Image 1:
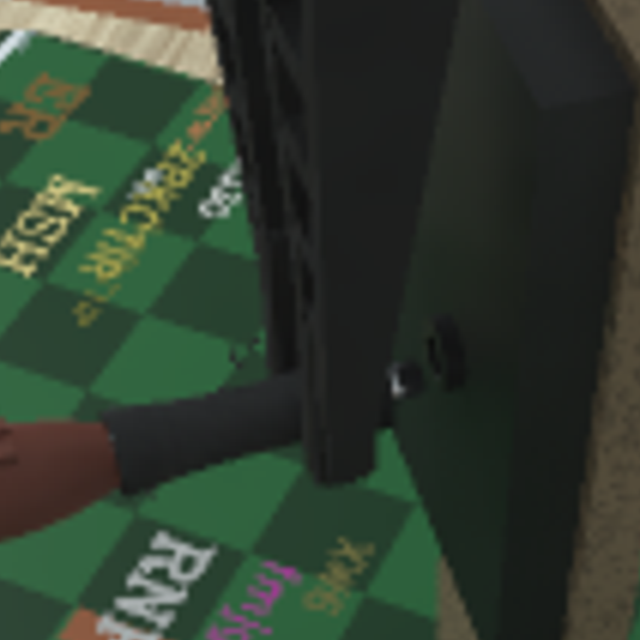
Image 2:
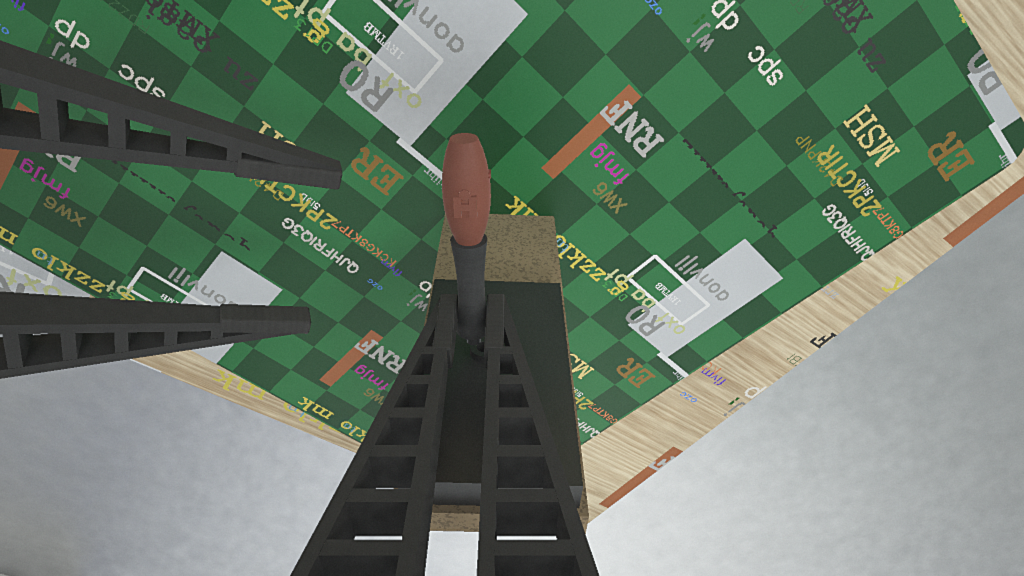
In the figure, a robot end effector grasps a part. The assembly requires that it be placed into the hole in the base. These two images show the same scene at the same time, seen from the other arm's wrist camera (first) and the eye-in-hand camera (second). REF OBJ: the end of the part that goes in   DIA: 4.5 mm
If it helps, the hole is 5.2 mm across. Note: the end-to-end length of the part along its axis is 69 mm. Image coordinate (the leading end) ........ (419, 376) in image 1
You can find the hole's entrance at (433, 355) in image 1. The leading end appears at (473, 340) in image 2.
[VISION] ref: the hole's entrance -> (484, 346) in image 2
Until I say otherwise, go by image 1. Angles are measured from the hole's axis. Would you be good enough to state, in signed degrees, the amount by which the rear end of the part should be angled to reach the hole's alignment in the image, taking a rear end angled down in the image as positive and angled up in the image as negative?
-2°
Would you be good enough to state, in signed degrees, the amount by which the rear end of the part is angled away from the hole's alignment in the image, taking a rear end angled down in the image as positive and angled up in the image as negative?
+2°
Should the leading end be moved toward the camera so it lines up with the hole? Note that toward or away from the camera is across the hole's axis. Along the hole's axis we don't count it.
No
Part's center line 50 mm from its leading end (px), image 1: (16, 479)
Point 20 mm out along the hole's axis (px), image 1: (277, 390)
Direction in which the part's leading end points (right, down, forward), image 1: [0.94, -0.28, 0.19]
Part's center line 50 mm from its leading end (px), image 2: (467, 203)
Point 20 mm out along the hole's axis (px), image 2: (485, 298)
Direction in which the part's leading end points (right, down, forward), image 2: [0.00, 0.81, 0.58]
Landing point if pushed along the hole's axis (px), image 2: (473, 347)
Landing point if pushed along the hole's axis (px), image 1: (442, 371)
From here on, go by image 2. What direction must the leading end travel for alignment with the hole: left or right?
Right
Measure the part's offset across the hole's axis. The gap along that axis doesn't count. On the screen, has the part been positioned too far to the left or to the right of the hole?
It has been positioned too far to the left.
